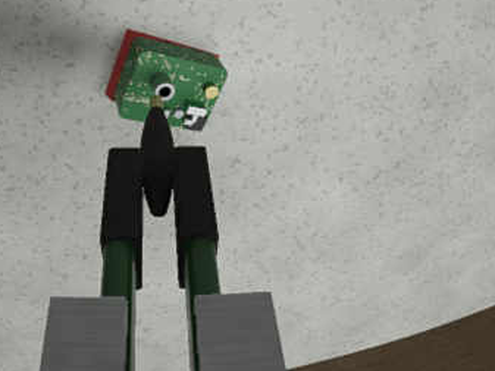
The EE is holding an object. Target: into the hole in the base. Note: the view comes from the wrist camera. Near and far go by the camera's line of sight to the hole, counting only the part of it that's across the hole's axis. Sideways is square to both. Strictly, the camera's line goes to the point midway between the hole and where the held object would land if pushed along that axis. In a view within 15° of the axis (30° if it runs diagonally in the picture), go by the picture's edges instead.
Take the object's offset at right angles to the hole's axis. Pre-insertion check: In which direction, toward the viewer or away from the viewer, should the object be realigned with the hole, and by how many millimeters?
Away from the viewer, 4.2 mm
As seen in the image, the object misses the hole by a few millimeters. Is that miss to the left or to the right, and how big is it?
To the left, 4.9 mm
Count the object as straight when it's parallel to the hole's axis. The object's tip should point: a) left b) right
a
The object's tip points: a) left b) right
b
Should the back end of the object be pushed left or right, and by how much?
Right, 11°
